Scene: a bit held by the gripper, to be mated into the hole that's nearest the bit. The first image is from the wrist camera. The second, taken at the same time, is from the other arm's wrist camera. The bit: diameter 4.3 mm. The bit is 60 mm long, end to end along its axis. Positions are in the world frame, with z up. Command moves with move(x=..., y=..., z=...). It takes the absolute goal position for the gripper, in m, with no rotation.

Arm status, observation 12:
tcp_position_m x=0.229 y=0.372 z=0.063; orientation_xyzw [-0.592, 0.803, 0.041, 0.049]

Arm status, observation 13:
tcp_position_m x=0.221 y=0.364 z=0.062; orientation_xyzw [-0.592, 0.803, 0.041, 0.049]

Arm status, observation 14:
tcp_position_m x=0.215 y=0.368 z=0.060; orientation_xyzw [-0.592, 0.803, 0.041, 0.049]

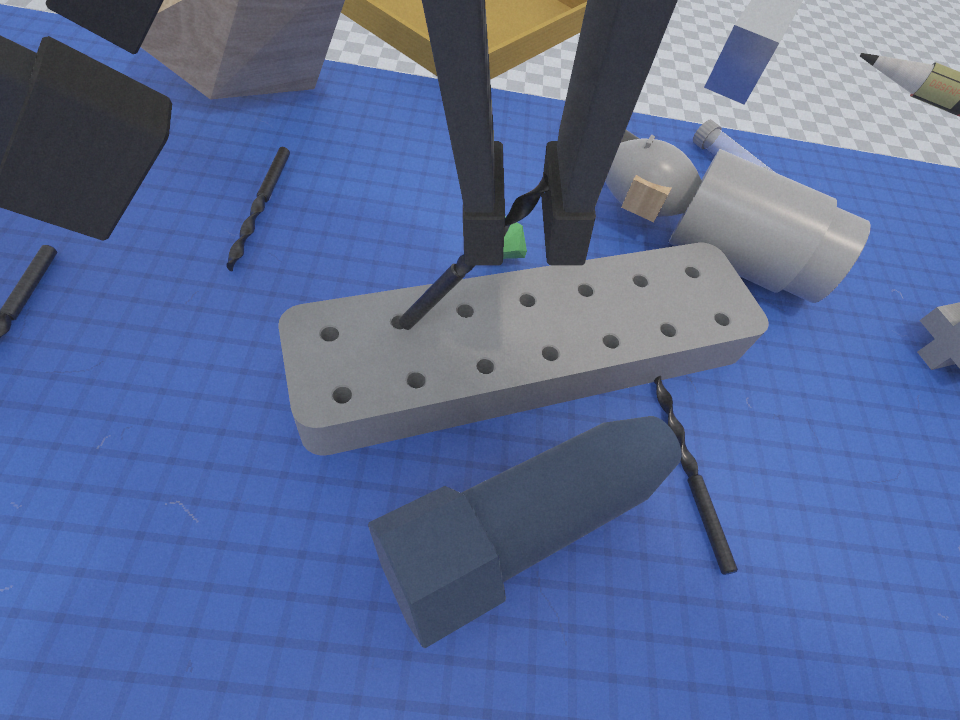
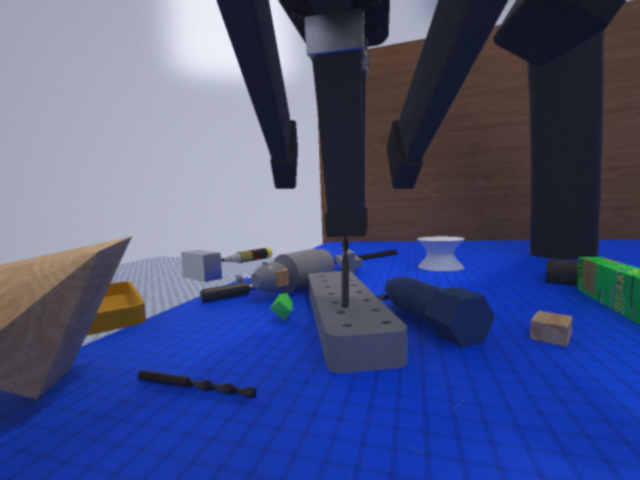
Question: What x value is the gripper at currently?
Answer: 0.215
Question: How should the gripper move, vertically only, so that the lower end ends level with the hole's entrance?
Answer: move(x=0.215, y=0.368, z=0.058)
